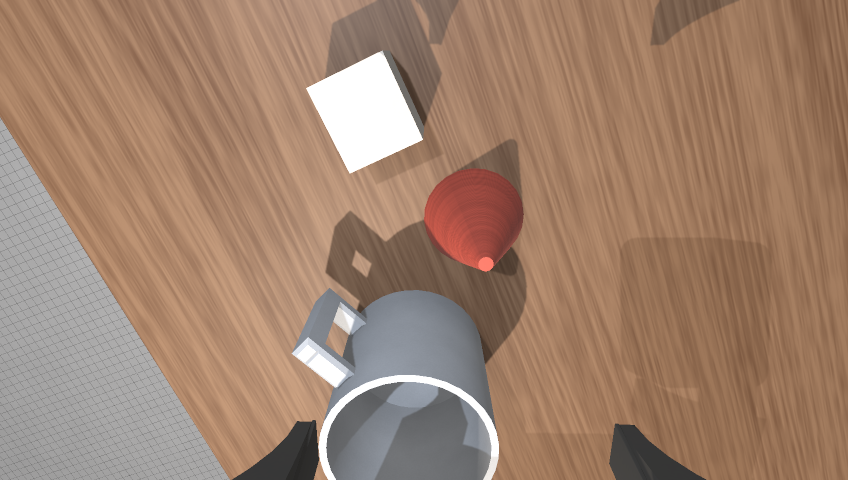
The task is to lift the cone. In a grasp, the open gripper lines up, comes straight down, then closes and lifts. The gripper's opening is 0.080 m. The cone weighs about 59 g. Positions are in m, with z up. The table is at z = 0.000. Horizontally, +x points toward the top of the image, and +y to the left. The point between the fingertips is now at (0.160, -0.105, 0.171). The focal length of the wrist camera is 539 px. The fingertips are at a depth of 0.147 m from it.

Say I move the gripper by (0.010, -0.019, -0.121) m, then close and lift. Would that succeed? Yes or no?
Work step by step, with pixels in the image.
Open fingertips: (406, 252) and (574, 253)
Their height above the table: 0.050 m
Way in: clear.
The fingers overlap it by 0.021 m from their tips.
Width at the pads: 0.020 m
Once gripped, the pads press on it about 20° from head-on.
Weight: about 59 g
Center of mass: (476, 228), 0.002 m horizontally from the middle of where it's gripped
The pads can hold that.
Answer: Yes
